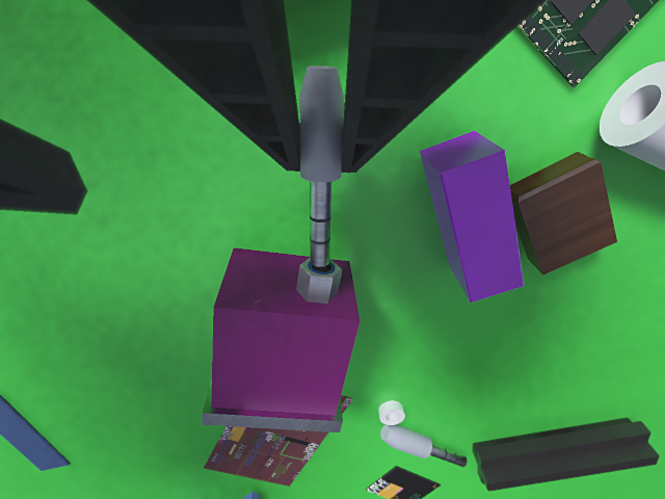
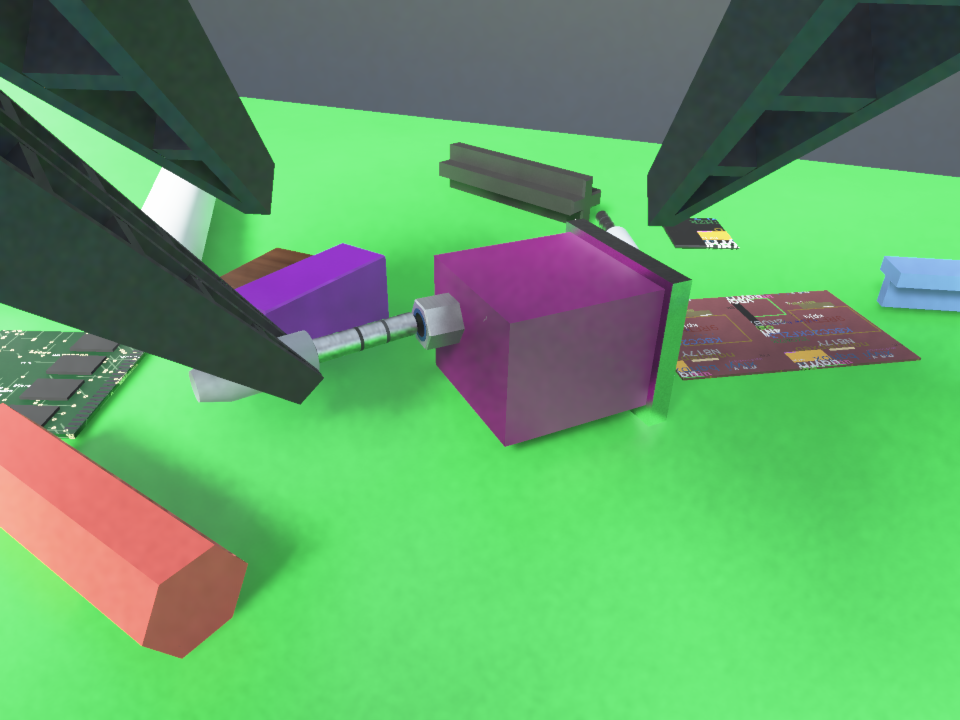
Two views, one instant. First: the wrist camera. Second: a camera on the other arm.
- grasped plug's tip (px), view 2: [414, 322]
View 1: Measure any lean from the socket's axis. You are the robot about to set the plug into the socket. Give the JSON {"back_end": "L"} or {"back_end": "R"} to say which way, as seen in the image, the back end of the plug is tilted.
{"back_end": "L"}
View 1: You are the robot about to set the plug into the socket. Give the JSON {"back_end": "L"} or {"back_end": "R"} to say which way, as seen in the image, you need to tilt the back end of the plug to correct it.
{"back_end": "R"}
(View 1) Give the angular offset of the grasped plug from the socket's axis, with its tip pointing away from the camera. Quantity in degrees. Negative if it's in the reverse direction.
+0.8
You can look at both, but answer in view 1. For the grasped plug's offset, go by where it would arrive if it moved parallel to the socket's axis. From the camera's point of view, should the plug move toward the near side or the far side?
Toward the far side.
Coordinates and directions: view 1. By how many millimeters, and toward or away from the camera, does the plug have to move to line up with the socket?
1.7 mm away from the camera.
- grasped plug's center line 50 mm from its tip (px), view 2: [229, 376]
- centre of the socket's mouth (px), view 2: [419, 324]
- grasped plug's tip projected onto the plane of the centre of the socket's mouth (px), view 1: [318, 268]
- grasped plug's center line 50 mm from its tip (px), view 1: [321, 101]
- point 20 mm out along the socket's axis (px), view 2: [349, 339]
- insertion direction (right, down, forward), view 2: [0.90, -0.22, 0.39]
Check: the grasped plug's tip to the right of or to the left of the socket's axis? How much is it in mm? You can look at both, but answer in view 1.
left, 0.7 mm
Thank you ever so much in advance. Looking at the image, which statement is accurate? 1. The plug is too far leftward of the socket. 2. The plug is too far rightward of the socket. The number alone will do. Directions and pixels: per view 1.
1
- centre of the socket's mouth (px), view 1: [321, 266]
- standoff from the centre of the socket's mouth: 1.9 mm
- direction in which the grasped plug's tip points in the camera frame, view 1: [-0.03, 0.87, 0.49]
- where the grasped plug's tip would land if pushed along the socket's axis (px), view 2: [420, 321]
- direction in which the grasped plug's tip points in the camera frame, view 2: [0.83, -0.28, 0.49]
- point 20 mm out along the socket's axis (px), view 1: [331, 211]
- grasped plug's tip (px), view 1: [319, 264]
